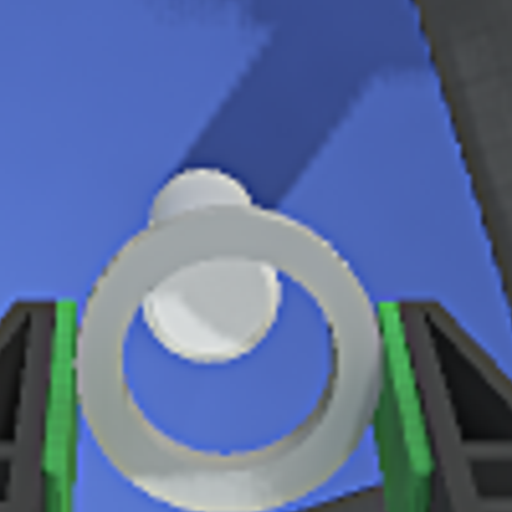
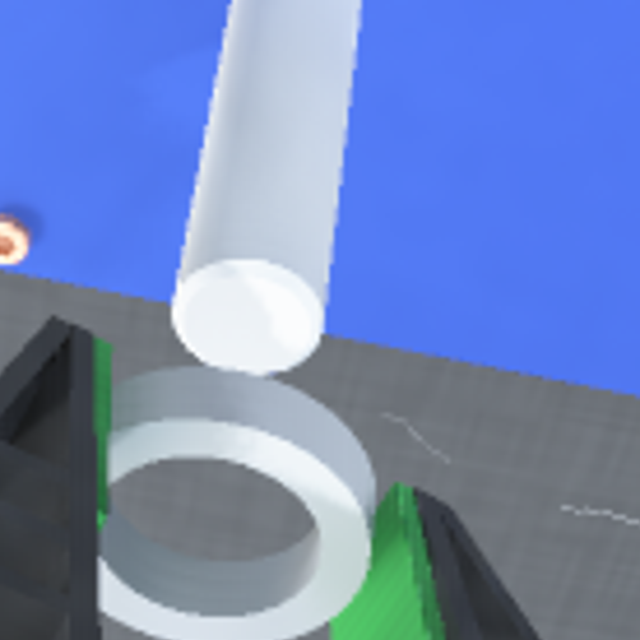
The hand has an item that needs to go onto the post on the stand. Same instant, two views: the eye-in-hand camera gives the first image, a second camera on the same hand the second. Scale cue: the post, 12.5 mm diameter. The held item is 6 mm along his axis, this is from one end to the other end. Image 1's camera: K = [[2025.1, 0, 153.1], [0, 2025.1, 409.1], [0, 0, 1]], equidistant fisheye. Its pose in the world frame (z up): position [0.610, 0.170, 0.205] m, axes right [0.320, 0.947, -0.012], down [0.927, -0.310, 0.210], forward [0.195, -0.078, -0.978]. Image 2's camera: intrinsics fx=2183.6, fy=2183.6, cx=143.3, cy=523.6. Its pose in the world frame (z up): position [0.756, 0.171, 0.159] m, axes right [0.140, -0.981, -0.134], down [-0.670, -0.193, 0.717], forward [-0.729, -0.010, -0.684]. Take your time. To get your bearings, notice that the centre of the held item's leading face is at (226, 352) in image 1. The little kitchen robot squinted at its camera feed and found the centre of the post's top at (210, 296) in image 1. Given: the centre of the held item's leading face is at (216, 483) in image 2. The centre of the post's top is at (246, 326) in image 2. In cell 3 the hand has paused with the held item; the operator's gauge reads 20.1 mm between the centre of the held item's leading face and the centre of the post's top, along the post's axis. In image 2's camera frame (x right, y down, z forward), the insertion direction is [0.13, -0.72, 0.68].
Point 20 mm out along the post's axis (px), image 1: (214, 334)
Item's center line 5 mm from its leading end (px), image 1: (229, 364)
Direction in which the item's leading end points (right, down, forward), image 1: [0.00, -0.21, 0.98]
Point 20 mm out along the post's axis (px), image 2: (219, 499)
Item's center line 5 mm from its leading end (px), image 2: (207, 531)
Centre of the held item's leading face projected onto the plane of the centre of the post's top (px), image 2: (243, 309)
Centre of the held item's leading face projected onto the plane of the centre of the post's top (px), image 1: (221, 311)
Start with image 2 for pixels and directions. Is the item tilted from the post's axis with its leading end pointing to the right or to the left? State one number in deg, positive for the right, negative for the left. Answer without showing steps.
1
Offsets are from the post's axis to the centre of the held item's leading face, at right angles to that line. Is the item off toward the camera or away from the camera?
toward the camera
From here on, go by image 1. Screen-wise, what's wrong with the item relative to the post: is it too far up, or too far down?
It's too far down on the screen.
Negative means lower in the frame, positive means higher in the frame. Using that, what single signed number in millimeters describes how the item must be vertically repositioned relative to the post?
+1.4 mm
